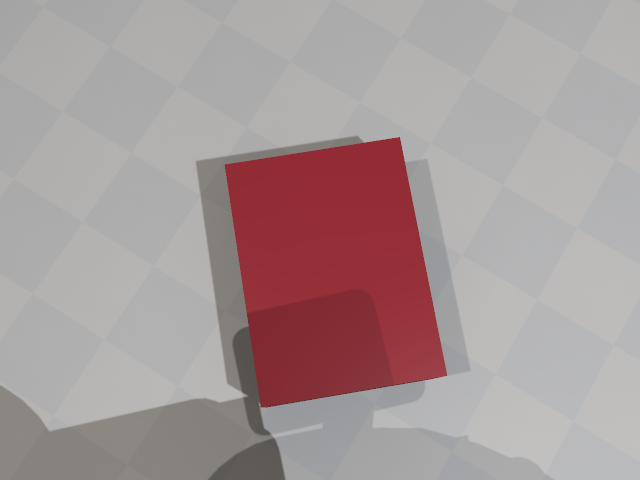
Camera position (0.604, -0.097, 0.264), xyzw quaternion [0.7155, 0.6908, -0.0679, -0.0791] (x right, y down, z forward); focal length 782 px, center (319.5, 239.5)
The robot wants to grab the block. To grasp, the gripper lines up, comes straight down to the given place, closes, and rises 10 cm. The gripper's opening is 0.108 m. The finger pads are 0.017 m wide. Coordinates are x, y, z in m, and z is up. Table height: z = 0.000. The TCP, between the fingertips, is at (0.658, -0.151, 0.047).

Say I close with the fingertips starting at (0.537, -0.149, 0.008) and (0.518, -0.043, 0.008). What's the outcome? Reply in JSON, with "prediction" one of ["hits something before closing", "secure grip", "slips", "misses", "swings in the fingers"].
{"prediction": "secure grip"}
